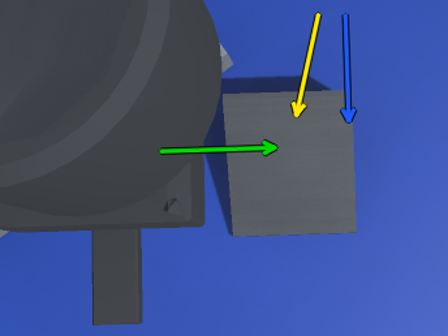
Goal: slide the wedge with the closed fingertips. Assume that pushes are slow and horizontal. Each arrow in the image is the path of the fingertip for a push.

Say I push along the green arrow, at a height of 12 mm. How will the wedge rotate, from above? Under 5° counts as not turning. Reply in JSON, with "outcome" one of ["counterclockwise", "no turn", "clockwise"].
{"outcome": "no turn"}
